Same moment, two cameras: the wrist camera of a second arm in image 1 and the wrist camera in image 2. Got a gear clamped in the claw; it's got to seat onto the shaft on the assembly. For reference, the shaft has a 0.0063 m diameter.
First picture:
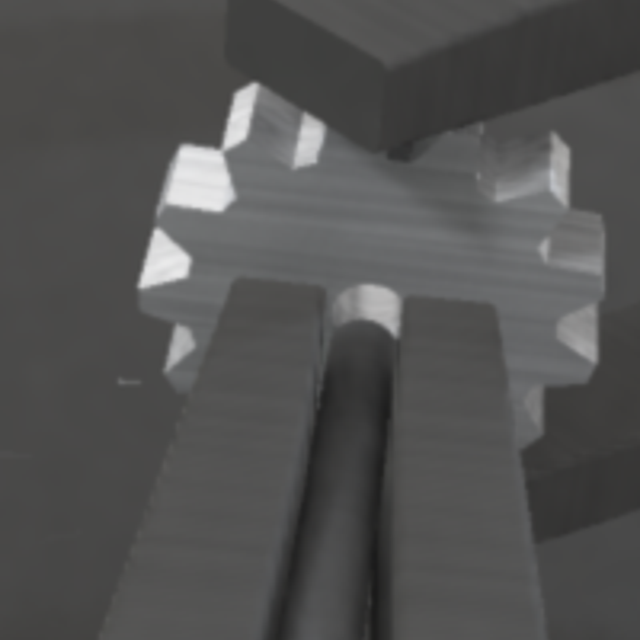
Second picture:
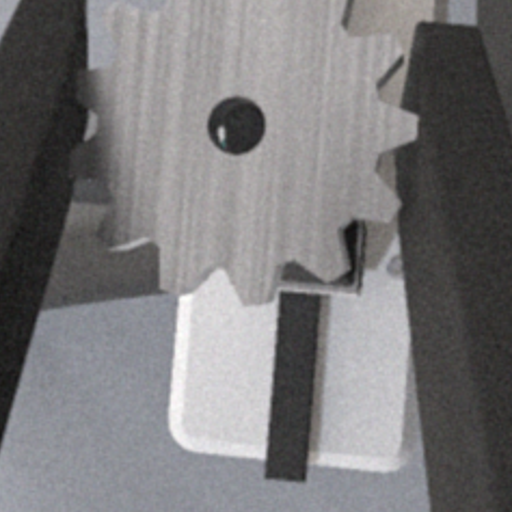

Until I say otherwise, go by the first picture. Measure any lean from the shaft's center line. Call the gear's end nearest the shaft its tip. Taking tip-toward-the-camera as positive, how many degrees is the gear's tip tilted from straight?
-9 degrees

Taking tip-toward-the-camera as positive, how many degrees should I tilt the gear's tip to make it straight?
9 degrees
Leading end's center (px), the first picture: [370, 315]
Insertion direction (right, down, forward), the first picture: [-0.08, 0.58, -0.81]
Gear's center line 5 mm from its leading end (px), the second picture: [241, 128]
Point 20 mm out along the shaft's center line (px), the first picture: [379, 243]
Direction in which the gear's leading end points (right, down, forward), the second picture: [0.15, 0.07, 0.99]
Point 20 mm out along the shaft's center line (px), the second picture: [248, 122]
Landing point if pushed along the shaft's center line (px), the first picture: [365, 349]
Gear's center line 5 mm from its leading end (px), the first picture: [374, 282]
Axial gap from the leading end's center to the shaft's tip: 6.0 mm
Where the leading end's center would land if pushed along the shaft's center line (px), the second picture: [246, 134]
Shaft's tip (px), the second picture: [247, 133]
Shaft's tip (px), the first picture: [363, 349]
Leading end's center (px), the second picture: [247, 131]

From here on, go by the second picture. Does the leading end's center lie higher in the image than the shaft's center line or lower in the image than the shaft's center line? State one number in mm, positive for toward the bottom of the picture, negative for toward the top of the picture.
+0.2
